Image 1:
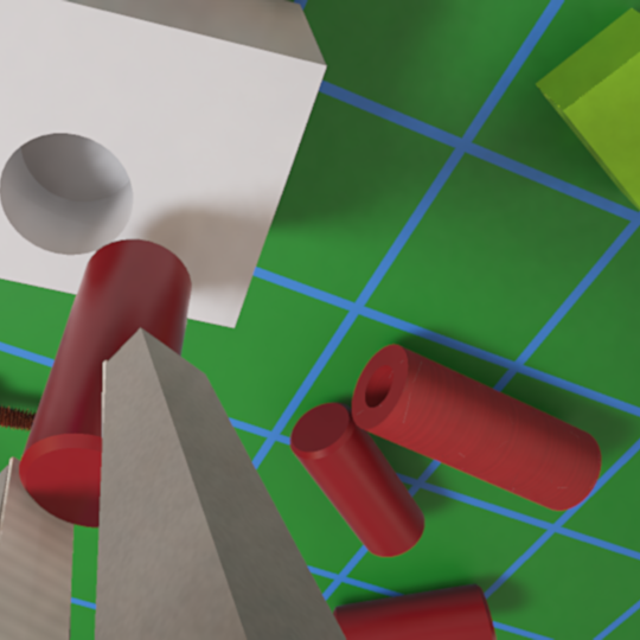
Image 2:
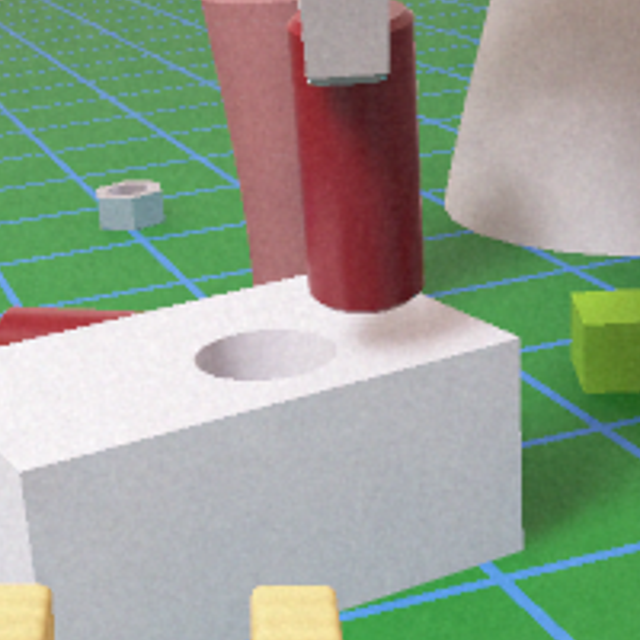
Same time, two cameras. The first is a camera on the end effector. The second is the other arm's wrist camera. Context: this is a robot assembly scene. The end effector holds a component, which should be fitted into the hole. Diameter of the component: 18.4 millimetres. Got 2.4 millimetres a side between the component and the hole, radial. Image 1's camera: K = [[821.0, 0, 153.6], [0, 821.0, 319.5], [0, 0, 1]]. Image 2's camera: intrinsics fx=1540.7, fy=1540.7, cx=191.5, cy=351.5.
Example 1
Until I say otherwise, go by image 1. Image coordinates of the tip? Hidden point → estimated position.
[138, 279]

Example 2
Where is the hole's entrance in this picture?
[66, 196]

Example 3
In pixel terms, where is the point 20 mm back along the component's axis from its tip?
[119, 359]

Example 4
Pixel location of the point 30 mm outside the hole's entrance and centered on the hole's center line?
[39, 290]

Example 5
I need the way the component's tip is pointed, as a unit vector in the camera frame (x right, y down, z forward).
[0.13, -0.63, 0.76]

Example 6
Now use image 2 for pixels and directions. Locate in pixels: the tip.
[366, 291]

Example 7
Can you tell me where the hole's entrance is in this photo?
[265, 354]

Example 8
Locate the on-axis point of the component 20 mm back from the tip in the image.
[359, 172]

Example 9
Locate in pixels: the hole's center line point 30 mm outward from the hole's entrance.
[250, 171]

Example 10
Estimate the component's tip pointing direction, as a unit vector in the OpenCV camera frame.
[0.11, 0.88, 0.47]

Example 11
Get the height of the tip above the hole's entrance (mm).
9.3

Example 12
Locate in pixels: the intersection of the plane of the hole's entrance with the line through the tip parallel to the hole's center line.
[369, 346]

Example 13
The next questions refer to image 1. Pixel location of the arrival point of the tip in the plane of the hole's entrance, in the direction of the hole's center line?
[141, 252]

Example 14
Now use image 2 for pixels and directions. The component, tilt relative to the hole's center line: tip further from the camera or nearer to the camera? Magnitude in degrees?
8 deg further

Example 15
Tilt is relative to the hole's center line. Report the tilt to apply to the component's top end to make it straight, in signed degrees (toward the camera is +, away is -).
-8°

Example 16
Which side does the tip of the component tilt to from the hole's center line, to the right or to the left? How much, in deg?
1 deg right

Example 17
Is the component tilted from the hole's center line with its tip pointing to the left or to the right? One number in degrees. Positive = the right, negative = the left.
1
